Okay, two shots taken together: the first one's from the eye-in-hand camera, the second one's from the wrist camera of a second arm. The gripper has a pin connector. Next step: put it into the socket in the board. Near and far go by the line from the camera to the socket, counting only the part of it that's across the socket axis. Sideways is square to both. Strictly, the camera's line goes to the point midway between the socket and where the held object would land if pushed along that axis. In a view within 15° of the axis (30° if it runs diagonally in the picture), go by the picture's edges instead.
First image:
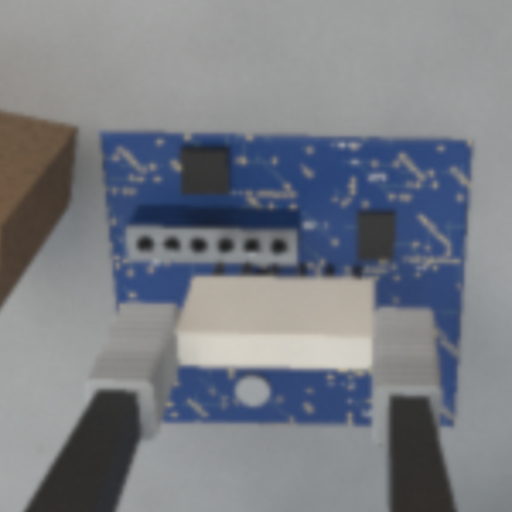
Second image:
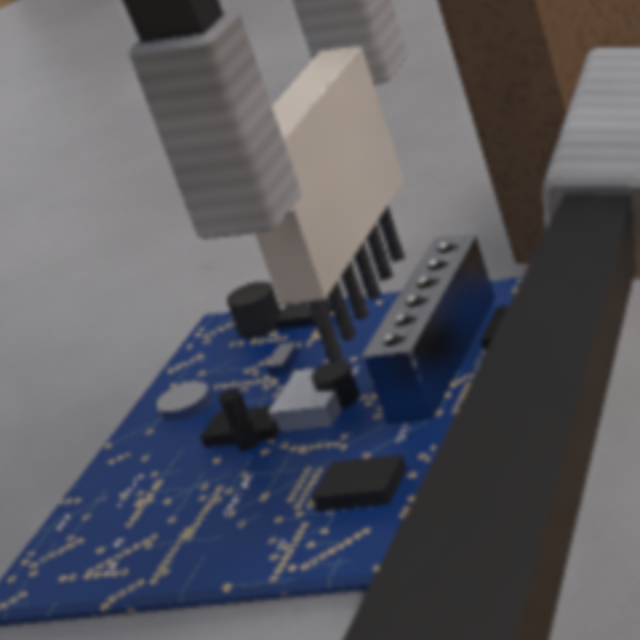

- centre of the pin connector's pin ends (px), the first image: (288, 267)
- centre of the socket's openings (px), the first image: (212, 245)
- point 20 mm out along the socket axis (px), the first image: (197, 292)
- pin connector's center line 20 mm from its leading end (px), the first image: (280, 317)
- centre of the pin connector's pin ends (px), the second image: (368, 306)
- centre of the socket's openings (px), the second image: (422, 291)
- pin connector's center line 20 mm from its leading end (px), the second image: (325, 178)
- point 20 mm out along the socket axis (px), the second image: (383, 170)
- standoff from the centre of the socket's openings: 7.1 mm
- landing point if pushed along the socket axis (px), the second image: (383, 349)
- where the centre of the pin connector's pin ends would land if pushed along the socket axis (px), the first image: (291, 251)
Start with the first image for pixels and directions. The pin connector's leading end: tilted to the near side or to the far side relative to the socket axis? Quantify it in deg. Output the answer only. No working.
0.0°
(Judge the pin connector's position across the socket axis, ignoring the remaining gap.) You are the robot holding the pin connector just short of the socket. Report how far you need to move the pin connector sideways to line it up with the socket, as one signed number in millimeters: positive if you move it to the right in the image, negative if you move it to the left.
-14.8 mm
